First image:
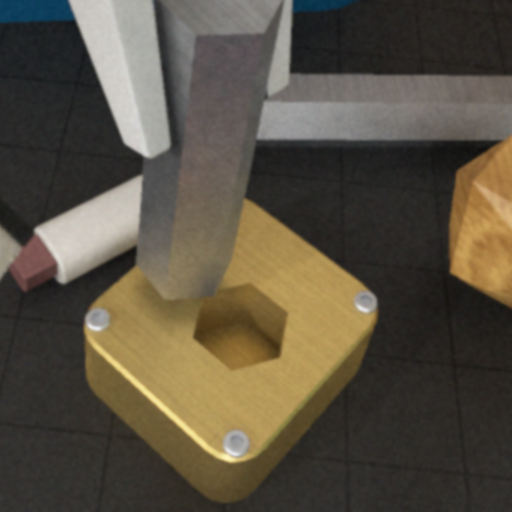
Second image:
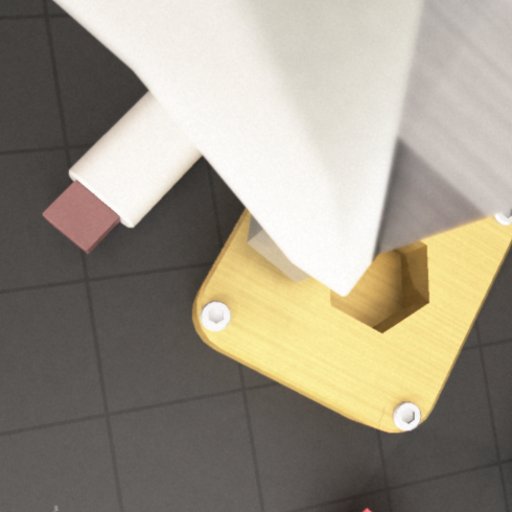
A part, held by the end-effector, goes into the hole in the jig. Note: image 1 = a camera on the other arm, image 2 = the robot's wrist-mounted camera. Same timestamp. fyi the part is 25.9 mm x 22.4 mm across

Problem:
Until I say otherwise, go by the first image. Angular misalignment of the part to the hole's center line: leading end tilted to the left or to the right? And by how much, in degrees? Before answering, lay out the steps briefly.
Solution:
Leading end at (184, 260)
50 mm back along its center line: (201, 142)
If it were straight, that would be at (195, 137)
The difference has a component of 5.7 px to the right
At about 4.37 px/mm, that's 5.7 / 4.37 = 1.3 mm
Its tail end leans asin(1.3 / 50) = 1° that way, so its leading end points to the left
Final answer: left, 1°

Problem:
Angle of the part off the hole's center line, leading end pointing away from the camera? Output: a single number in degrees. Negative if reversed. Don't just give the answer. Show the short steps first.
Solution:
Leading end at (184, 260)
50 mm back along its center line: (201, 142)
If it were straight, that would be at (195, 137)
The difference has a component of 3.5 px nearer to the camera
At about 3.31 px/mm, that's 3.5 / 3.31 = 1.1 mm
Its tail end leans asin(1.1 / 50) = 1° that way, so its leading end points further from the camera
Final answer: 1

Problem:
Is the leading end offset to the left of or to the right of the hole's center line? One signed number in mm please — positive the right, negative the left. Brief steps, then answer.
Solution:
Leading end at (184, 260), hole at (241, 325)
Gap along the axis ≈ 7.4 mm
Pushed straight in, it lands at (183, 276)
Its miss has a component of 63.9 px to the left
Scale that way ≈ 3.75 px/mm
Offset = 63.9 / 3.75 = 17.0 mm
Final answer: -17.0

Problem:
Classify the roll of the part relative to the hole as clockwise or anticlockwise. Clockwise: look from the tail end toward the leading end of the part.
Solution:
clockwise

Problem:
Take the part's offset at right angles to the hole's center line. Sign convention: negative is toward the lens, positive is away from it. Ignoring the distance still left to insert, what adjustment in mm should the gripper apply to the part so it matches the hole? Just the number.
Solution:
-12.3

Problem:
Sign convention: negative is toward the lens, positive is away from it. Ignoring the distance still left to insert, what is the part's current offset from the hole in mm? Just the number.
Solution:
12.3
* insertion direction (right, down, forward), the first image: [-0.07, 0.70, 0.71]
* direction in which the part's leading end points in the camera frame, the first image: [-0.10, 0.68, 0.73]
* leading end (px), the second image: (304, 222)
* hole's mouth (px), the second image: (379, 274)
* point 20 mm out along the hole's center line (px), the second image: (406, 265)
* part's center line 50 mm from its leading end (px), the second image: (371, 176)
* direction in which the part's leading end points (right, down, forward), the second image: [-0.32, 0.06, 0.95]
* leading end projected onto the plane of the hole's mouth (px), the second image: (298, 227)

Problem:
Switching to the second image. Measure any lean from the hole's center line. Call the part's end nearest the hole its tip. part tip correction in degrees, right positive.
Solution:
2

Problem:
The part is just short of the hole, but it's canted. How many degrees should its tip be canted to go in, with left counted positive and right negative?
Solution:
-2°

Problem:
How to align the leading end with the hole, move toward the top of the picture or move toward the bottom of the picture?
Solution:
down
